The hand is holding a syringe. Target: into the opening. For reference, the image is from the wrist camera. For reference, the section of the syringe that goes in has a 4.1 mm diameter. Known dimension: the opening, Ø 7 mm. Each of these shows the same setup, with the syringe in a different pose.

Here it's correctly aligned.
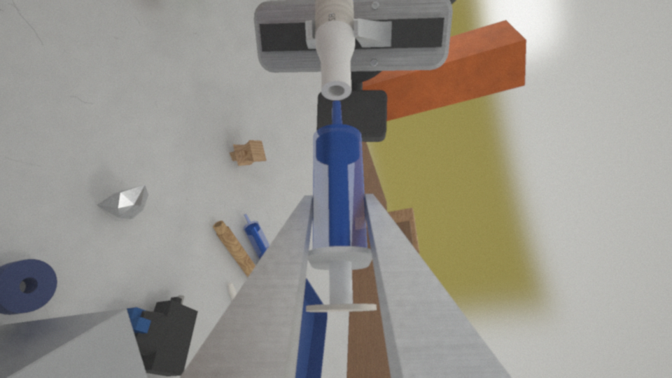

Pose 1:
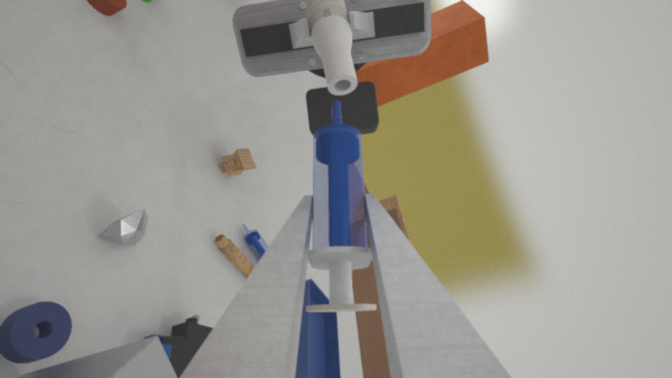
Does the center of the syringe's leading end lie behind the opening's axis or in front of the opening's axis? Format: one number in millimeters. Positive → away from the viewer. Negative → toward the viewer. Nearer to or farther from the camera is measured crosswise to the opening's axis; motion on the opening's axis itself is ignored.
0.4

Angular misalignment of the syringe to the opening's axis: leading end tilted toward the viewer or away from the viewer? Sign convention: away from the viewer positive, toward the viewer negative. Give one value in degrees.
1.7

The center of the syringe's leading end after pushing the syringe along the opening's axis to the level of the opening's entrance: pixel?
(333, 88)

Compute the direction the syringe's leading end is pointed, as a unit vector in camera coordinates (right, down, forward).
[-0.02, -0.93, 0.37]

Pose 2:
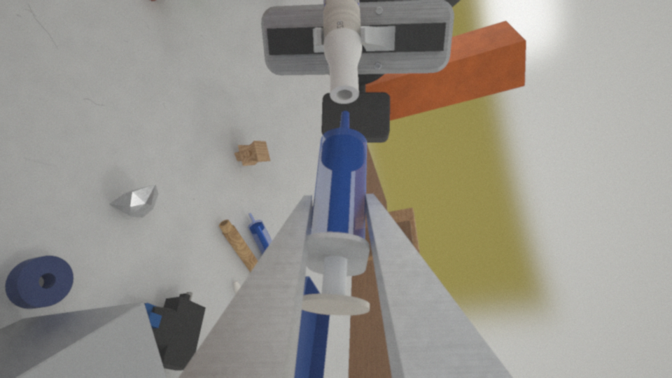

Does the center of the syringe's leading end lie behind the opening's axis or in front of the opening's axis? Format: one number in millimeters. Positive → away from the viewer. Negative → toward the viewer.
0.1

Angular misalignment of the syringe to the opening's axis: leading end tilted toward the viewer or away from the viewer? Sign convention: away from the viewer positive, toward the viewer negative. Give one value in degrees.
9.4

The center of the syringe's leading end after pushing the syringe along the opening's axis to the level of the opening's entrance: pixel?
(344, 95)

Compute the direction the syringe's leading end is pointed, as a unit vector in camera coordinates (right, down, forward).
[0.06, -0.86, 0.51]

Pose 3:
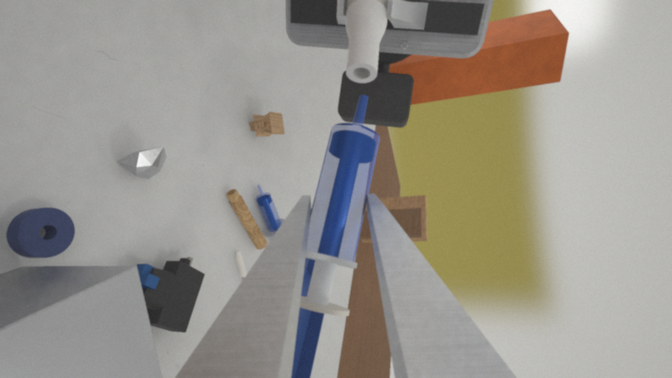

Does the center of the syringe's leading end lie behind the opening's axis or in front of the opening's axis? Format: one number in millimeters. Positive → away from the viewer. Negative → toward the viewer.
-0.5

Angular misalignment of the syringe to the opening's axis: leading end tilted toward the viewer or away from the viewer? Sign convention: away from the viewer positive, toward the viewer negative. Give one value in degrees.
-3.9

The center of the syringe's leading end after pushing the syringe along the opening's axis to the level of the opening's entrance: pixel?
(366, 72)

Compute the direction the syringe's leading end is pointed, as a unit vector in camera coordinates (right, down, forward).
[0.22, -0.95, 0.23]

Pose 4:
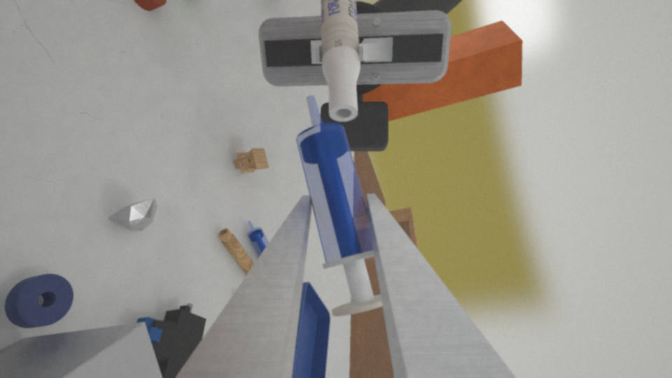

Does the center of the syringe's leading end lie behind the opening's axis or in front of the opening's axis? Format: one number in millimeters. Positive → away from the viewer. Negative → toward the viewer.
-15.2

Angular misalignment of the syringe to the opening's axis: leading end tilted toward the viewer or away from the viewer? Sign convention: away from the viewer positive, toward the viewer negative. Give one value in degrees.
-8.0

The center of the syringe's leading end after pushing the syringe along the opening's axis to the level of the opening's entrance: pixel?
(310, 91)

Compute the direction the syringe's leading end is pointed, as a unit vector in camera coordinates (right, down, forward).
[-0.25, -0.94, 0.22]

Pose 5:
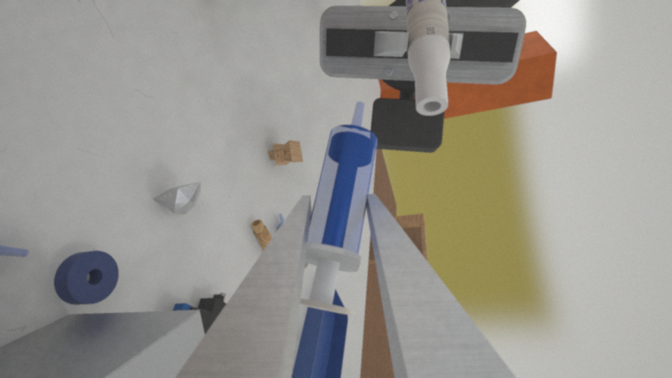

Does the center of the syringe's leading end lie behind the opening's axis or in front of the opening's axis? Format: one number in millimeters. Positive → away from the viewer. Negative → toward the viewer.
-5.0

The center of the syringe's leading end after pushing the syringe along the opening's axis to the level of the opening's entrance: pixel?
(360, 103)

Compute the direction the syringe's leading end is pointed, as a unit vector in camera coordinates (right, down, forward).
[0.19, -0.91, 0.36]

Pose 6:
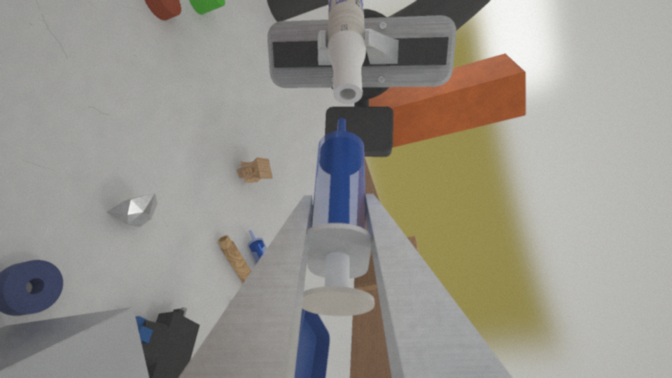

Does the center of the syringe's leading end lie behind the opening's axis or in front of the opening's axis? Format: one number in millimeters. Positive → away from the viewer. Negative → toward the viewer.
6.0

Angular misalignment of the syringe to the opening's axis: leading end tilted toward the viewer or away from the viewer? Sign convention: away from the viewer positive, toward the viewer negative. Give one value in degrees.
10.1

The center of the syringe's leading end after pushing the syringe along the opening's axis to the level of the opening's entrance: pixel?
(341, 103)

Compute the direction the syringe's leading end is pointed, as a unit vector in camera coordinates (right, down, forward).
[0.03, -0.80, 0.59]

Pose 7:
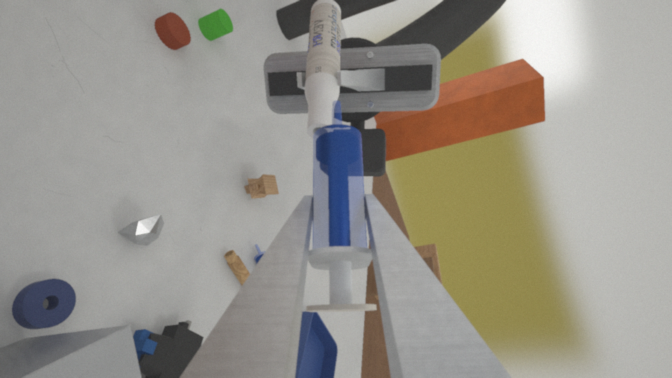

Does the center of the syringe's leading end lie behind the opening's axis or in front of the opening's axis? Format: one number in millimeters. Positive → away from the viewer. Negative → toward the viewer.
-22.5

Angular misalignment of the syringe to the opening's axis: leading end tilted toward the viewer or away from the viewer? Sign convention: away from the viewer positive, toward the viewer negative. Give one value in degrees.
-5.8

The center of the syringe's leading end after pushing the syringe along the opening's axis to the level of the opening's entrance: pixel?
(336, 98)

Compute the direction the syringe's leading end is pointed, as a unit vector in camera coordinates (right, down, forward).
[-0.02, -0.93, 0.37]
